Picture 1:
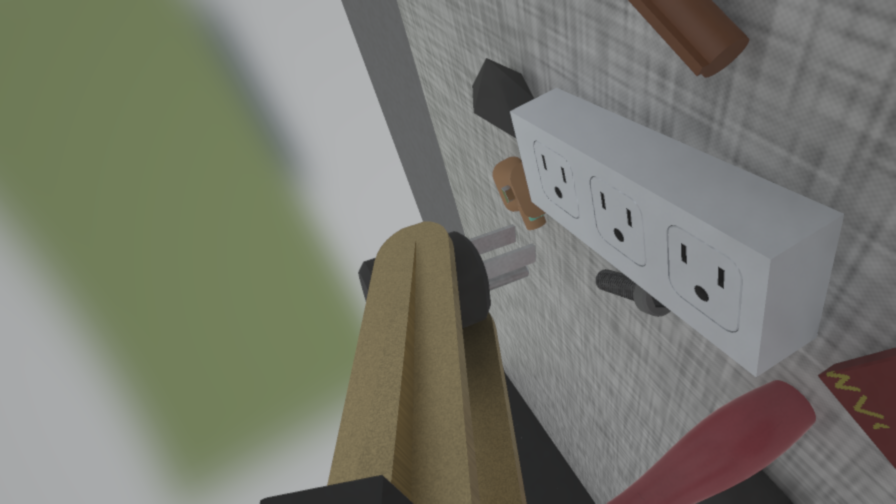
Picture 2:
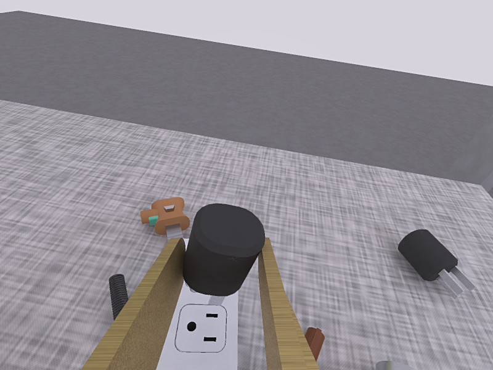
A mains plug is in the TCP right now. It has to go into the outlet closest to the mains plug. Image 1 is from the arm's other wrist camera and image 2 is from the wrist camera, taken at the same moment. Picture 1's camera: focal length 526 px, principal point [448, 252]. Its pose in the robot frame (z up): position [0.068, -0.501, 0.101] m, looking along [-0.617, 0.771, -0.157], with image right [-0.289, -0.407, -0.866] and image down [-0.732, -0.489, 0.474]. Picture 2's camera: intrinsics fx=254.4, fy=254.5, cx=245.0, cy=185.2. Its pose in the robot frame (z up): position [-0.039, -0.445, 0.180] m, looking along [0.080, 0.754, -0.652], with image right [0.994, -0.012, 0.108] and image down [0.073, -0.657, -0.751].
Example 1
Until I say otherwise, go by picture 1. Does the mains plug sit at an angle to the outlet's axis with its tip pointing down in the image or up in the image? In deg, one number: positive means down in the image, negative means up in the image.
9

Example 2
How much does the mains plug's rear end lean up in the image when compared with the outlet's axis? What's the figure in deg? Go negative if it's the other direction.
9

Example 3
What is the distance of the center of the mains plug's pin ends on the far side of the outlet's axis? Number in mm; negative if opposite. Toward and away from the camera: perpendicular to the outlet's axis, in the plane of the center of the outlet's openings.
3.5

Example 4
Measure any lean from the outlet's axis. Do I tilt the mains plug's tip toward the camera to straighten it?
Yes.

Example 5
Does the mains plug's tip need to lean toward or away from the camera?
It needs to lean toward the camera.

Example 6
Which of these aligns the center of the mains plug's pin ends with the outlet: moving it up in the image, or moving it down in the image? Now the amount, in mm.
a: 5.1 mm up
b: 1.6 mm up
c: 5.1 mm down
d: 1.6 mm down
c

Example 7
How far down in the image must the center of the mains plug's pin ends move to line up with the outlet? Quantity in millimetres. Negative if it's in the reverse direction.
5.1

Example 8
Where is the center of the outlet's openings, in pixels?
[617, 221]

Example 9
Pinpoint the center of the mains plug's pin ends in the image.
[525, 255]

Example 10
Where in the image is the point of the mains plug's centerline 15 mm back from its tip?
[483, 270]

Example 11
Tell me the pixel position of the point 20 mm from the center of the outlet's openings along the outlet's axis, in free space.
[566, 250]

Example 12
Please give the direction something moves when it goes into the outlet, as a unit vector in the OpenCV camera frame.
[0.87, -0.47, 0.16]

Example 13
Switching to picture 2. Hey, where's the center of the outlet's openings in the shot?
[202, 326]

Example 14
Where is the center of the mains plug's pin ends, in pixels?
[205, 290]

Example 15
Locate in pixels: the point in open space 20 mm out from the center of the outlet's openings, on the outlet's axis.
[201, 311]

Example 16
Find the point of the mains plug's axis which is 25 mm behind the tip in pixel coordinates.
[216, 263]

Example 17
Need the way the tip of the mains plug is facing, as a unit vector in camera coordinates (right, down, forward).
[-0.29, 0.74, 0.60]

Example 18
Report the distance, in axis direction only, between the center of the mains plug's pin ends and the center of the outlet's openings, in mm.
31.2 mm

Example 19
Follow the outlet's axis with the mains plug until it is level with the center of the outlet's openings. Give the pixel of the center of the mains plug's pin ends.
[205, 315]

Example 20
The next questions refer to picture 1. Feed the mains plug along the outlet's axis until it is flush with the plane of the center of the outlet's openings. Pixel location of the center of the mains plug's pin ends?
[604, 210]

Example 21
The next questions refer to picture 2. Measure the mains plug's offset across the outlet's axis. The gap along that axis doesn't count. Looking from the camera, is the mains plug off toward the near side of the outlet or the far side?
Far side

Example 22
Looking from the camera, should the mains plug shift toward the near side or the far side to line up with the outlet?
Near side
